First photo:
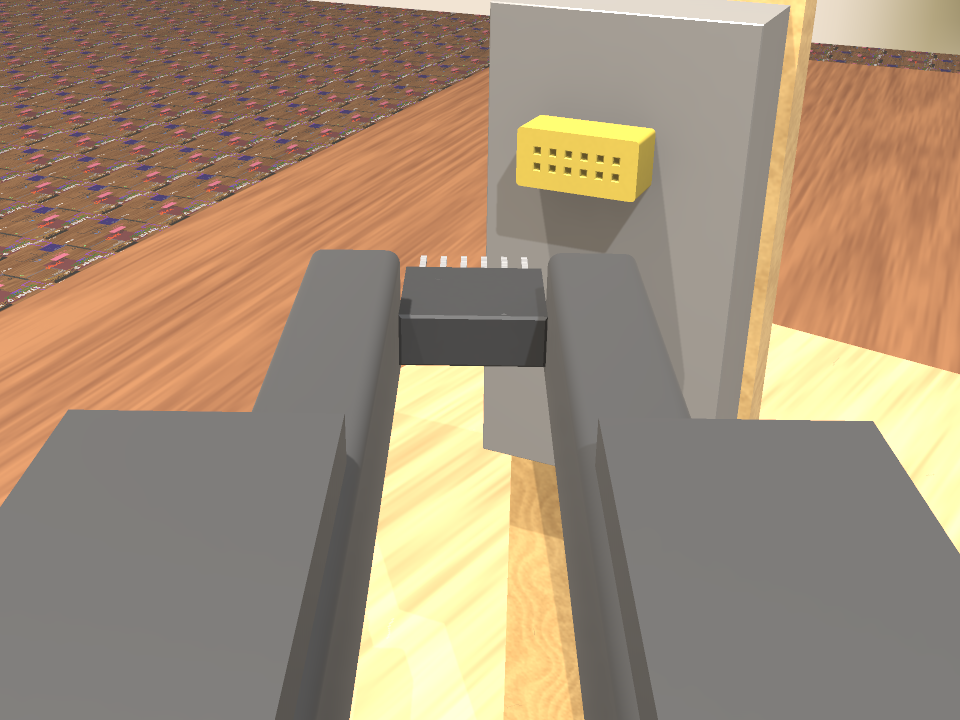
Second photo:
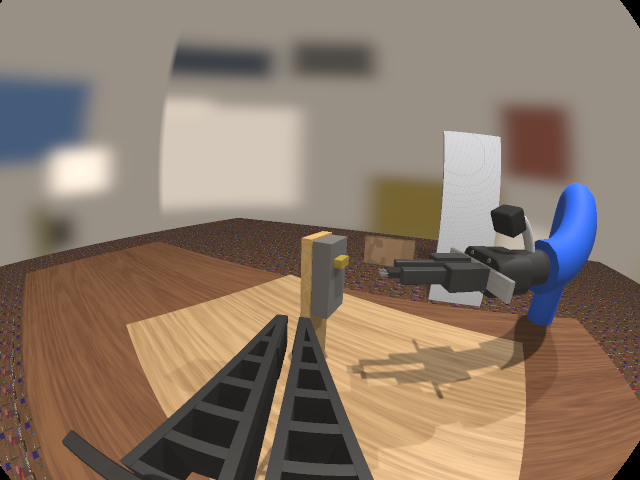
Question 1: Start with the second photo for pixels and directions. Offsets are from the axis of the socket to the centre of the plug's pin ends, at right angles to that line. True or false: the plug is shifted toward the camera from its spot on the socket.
False

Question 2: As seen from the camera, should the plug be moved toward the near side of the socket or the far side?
near

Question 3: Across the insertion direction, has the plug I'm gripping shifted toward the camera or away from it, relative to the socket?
It has shifted away from the camera.

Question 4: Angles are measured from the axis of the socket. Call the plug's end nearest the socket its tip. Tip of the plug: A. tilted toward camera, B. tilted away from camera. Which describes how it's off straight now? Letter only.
A

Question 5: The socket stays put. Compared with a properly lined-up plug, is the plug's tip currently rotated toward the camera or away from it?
The tip is rotated 23° toward the camera.

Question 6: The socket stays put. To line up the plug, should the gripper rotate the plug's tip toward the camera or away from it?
Rotate the tip 23° away from the camera.

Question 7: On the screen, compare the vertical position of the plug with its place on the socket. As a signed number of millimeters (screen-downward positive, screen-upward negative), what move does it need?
-4 mm

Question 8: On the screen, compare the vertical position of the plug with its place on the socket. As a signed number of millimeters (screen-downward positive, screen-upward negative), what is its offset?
+4 mm

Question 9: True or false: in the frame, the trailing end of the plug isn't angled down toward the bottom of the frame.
True

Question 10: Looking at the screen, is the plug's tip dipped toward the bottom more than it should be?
Yes
